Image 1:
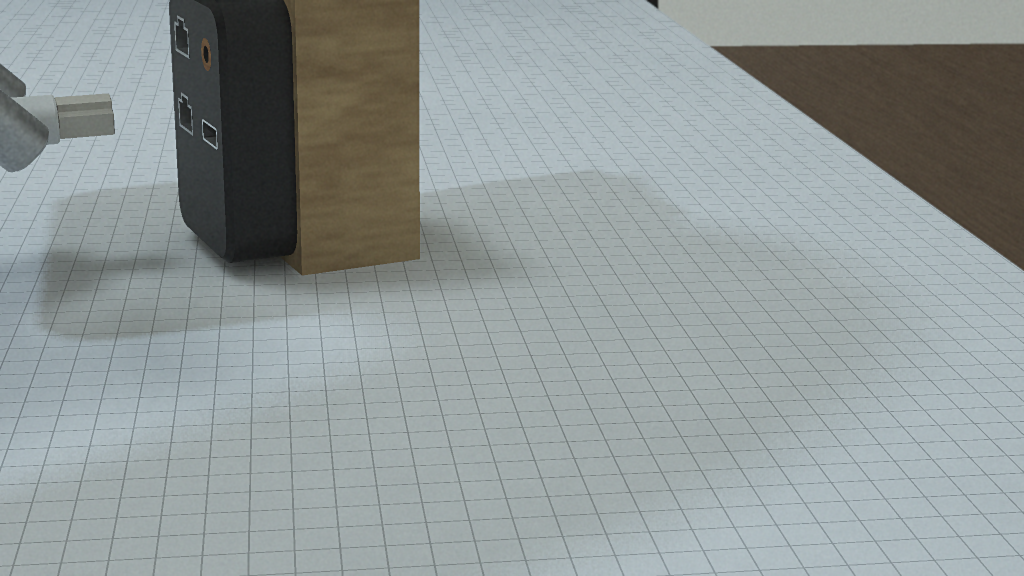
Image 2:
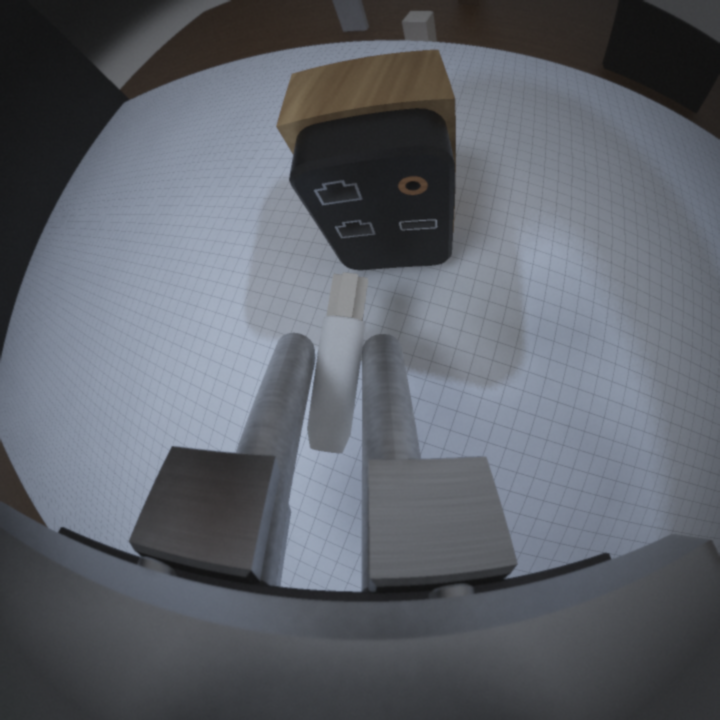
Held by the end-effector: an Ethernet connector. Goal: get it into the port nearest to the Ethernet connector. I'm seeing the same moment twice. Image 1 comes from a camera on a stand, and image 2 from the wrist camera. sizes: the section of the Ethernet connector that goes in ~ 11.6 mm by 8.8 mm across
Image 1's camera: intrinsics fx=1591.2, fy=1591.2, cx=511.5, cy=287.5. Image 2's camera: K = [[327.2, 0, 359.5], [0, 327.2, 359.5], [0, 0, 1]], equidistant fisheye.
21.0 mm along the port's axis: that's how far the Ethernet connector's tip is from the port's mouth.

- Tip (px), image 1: (111, 114)
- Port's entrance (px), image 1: (185, 116)
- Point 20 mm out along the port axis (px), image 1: (116, 122)
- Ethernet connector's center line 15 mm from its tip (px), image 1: (56, 119)
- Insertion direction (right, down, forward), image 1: [0.89, -0.14, 0.44]
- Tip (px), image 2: (351, 278)
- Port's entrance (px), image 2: (355, 230)
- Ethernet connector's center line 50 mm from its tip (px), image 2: (329, 428)
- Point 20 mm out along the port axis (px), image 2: (354, 278)
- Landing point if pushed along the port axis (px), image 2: (352, 227)
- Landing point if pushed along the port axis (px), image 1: (184, 108)

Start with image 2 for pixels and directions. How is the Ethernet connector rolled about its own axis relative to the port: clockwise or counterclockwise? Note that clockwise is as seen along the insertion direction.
Clockwise

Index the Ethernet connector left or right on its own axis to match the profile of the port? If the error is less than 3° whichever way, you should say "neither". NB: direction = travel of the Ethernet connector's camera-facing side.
Left

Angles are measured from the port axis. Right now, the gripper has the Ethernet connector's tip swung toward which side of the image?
Right

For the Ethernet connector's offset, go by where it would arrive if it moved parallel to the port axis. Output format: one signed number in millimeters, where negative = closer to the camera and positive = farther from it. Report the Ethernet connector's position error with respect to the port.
-2

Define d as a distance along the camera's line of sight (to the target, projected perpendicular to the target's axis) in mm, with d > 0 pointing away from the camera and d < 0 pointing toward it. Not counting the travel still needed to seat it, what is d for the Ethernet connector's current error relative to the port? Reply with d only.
-2
